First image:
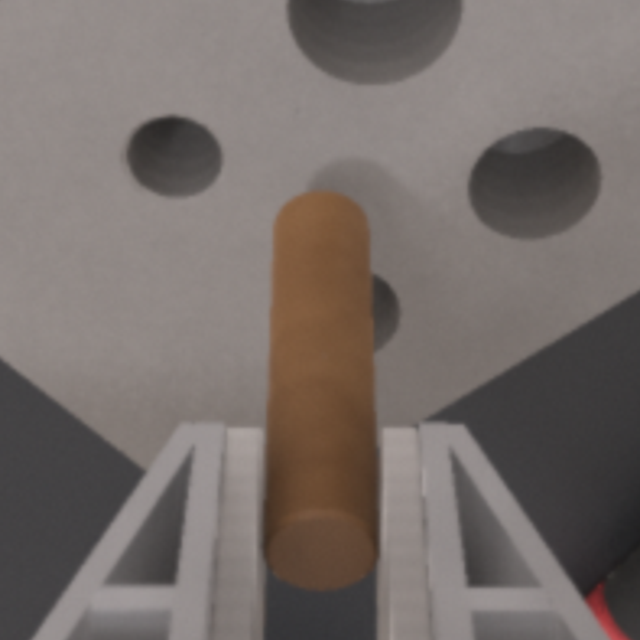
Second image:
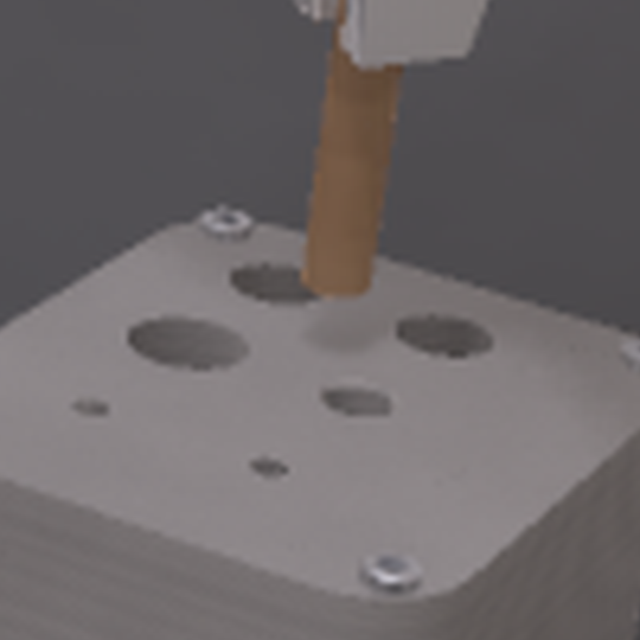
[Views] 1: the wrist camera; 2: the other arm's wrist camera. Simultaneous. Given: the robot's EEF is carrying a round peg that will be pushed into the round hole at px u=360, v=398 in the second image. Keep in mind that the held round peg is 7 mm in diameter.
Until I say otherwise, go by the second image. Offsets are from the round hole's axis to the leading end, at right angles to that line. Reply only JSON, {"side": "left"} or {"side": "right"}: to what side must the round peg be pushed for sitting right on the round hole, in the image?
{"side": "right"}

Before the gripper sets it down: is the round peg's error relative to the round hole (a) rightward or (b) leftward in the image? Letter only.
b

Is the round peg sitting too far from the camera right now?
Yes

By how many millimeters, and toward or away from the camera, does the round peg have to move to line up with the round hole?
10.4 mm toward the camera.
